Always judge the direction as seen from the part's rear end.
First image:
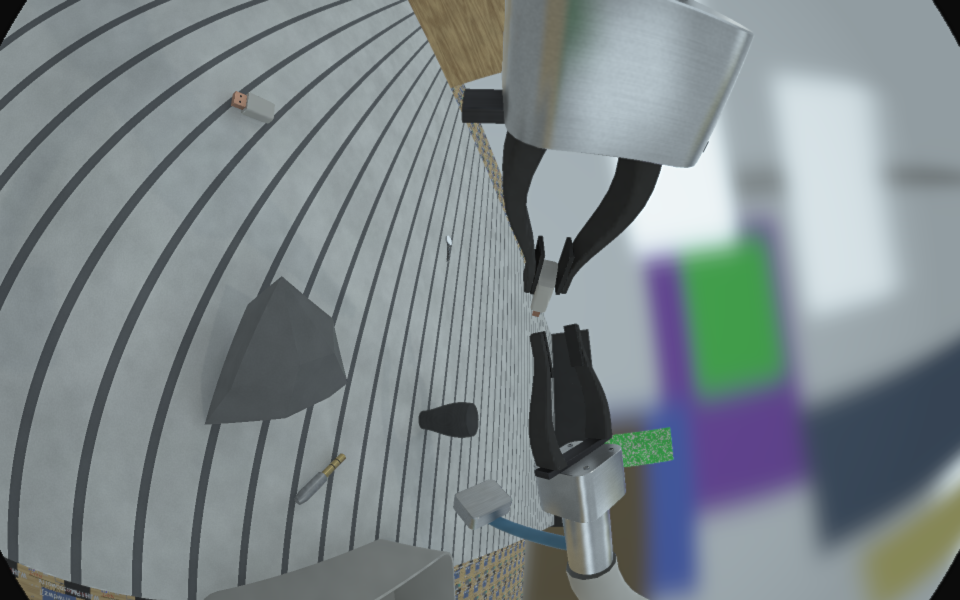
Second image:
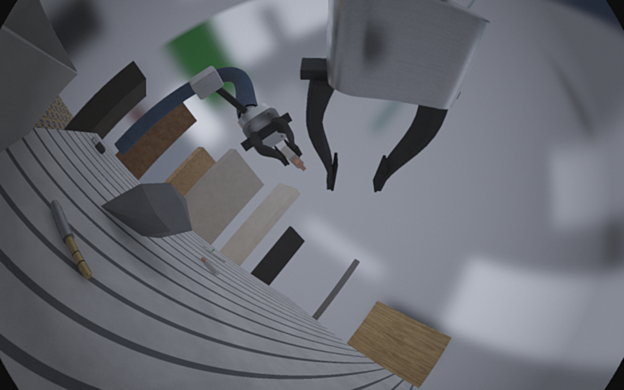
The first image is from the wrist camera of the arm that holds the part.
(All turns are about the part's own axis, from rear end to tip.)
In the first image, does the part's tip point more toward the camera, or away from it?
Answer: Away
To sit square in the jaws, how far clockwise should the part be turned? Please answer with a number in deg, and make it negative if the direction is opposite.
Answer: -13
